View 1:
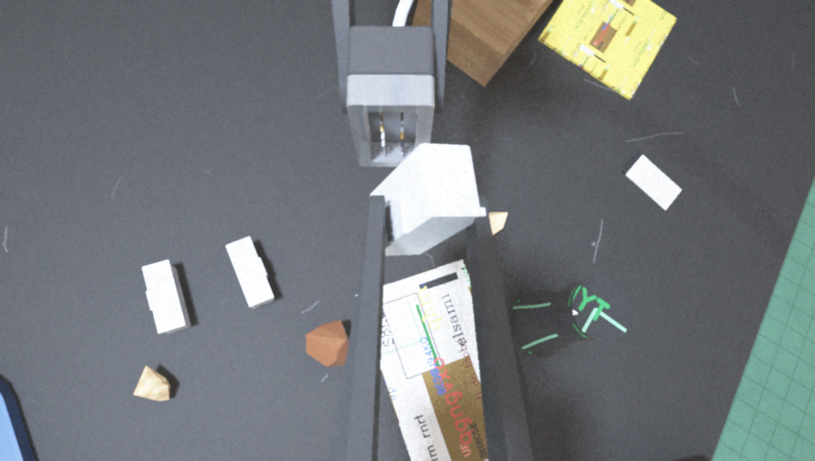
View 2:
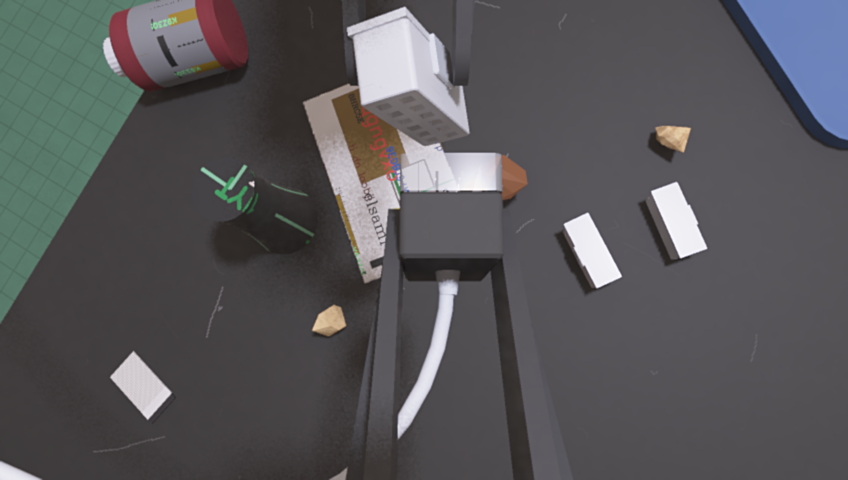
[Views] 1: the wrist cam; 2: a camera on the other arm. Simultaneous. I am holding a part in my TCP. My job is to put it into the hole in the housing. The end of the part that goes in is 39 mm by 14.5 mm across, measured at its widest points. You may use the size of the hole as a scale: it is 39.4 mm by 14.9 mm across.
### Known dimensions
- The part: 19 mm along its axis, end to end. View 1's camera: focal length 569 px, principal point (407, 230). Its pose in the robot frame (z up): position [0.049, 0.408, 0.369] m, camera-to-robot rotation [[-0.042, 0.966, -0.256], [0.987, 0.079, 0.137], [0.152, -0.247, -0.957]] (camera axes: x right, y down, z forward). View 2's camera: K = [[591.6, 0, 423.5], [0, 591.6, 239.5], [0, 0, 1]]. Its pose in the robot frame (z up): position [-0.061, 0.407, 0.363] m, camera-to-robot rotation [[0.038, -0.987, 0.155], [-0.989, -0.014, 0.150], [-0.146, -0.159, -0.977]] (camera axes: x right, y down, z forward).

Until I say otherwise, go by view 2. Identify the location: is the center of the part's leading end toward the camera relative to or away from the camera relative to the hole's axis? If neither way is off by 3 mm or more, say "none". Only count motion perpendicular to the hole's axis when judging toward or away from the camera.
toward
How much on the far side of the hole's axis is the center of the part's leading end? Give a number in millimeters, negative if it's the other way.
-9.3
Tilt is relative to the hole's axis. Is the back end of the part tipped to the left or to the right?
left
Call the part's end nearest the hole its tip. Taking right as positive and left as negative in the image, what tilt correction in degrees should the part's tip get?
-8°
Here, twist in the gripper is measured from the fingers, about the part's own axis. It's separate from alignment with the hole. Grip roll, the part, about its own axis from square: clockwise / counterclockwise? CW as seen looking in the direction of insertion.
clockwise
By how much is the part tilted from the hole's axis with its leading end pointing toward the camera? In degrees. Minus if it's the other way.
-1
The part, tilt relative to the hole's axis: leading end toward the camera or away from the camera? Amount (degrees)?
away, 1°
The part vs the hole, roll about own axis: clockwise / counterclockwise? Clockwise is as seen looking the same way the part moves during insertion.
clockwise
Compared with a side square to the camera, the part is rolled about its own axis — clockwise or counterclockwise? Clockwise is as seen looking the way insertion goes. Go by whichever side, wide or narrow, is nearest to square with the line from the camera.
clockwise
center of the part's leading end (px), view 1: (415, 172)
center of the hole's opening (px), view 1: (392, 140)
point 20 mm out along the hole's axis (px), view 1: (391, 203)
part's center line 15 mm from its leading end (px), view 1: (422, 223)
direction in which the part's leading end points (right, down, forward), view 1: [-0.13, -0.96, 0.24]
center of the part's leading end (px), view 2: (420, 121)
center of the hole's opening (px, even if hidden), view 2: (447, 182)
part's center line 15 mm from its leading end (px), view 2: (413, 67)
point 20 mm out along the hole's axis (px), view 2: (446, 111)
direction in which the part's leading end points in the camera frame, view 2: [0.13, 0.98, -0.16]
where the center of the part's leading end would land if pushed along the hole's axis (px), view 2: (420, 172)
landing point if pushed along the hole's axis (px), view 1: (415, 128)
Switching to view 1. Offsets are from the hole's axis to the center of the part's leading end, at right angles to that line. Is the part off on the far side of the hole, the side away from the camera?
No
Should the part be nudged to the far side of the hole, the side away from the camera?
Yes
